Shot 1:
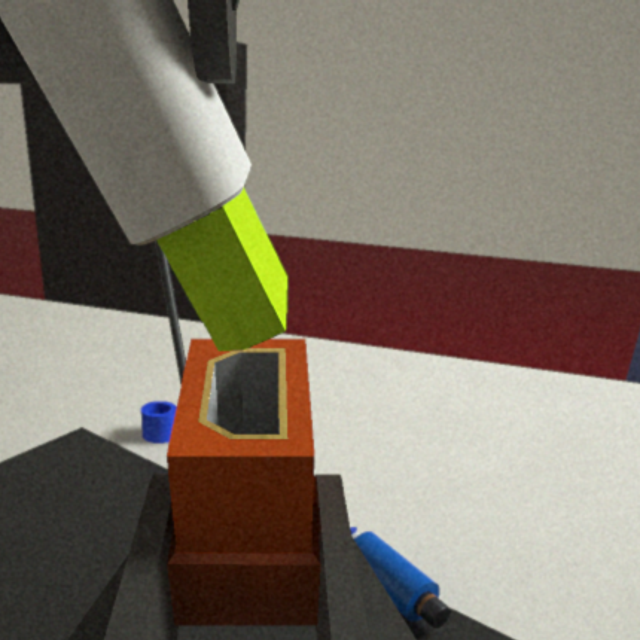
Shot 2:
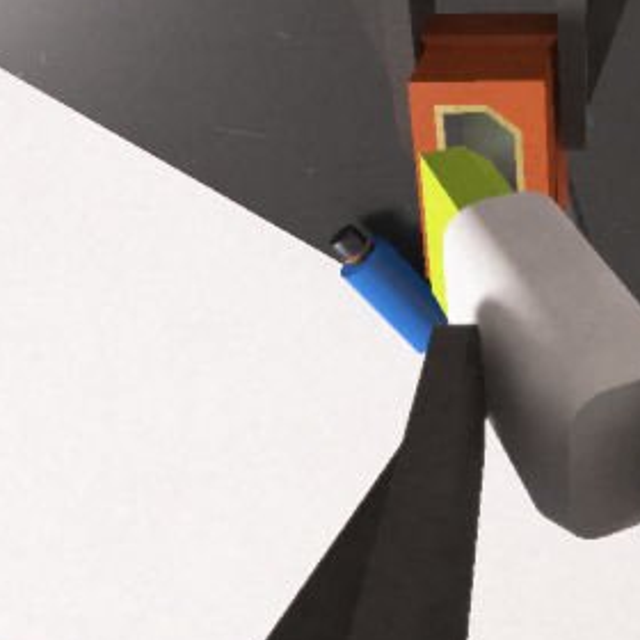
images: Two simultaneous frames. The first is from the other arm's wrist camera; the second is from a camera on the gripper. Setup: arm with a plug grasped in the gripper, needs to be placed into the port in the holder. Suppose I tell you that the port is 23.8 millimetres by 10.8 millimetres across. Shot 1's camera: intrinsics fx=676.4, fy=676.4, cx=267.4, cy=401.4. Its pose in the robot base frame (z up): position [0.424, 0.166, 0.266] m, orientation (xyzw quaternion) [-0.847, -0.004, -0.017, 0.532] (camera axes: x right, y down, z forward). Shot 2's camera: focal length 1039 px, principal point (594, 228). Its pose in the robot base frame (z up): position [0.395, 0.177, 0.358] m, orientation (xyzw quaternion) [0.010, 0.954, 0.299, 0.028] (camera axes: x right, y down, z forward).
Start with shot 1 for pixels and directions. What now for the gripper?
Swing the plug's rear end 25° right and 8° toward the camera, pivoting on its tip. Shift the plug 1.9 mm left and 0.7 mm away from the camera. Then guide it straight in.
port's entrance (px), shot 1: (244, 389)
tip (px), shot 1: (255, 316)
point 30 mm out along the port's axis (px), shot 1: (239, 201)
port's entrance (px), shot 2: (482, 183)
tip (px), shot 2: (459, 216)
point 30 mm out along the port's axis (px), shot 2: (457, 276)
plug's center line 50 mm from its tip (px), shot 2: (608, 439)
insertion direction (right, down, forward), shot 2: [0.01, -0.44, 0.90]
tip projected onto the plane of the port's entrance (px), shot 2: (470, 180)
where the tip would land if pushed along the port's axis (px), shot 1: (256, 391)
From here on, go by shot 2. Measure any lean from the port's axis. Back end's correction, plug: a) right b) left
b
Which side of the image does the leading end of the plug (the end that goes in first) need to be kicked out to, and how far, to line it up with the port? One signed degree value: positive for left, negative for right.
-27°
